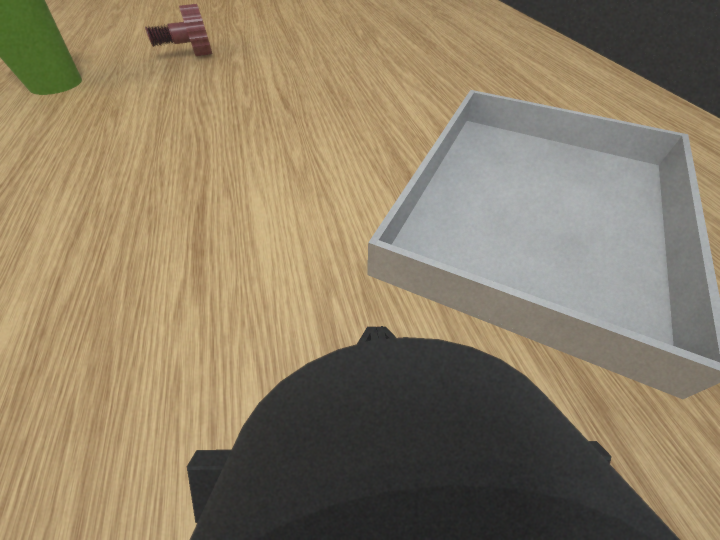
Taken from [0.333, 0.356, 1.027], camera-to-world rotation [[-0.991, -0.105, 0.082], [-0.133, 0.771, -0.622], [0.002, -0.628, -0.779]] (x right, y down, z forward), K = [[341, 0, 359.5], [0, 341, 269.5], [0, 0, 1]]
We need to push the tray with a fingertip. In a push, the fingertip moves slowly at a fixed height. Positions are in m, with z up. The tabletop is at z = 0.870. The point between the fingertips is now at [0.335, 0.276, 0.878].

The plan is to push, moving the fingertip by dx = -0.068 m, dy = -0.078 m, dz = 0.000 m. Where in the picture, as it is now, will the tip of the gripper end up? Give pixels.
[500, 234]

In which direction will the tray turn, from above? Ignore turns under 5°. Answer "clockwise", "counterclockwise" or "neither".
neither

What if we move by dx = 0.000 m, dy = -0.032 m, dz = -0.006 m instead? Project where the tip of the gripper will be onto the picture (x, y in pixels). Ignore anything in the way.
[381, 289]
